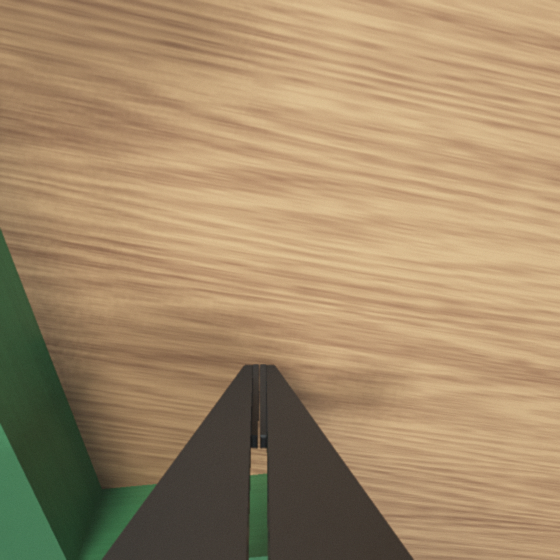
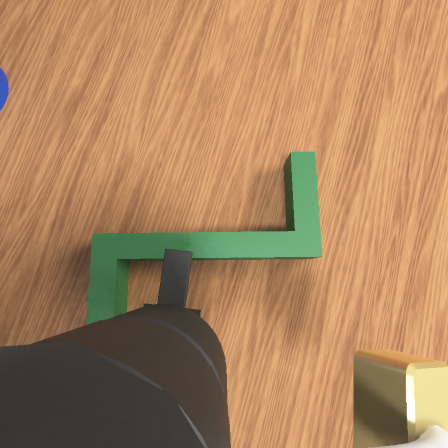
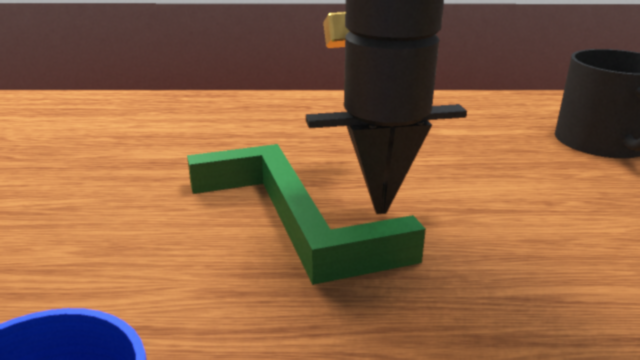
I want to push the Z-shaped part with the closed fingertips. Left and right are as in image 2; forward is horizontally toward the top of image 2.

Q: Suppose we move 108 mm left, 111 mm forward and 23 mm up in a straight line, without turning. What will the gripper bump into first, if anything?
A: The Z-shaped part
